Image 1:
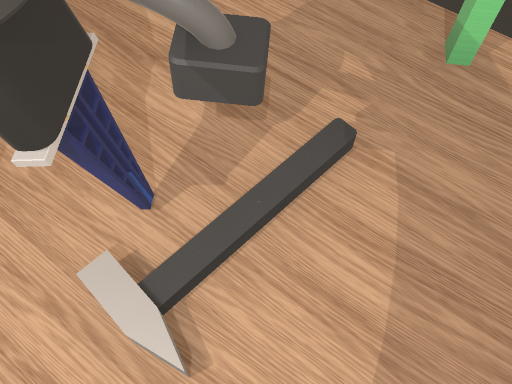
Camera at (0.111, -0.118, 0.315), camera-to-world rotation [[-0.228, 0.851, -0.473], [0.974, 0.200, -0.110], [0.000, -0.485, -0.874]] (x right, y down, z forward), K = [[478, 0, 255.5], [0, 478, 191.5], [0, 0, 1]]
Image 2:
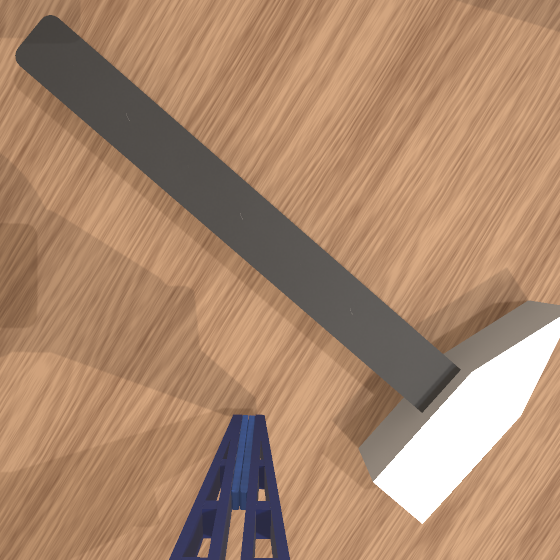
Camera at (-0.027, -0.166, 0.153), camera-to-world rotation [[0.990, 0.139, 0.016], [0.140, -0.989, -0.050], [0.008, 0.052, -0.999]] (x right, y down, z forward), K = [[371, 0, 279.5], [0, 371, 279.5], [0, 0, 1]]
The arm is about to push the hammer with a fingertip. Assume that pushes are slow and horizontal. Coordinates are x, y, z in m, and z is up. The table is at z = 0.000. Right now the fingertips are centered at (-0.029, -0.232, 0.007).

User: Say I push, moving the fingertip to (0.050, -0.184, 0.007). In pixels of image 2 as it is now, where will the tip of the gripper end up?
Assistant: (462, 332)

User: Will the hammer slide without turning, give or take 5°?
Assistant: No.

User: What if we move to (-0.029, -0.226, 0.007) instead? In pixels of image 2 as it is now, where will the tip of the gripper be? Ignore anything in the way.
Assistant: (250, 408)

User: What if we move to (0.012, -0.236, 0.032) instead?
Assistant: (362, 483)
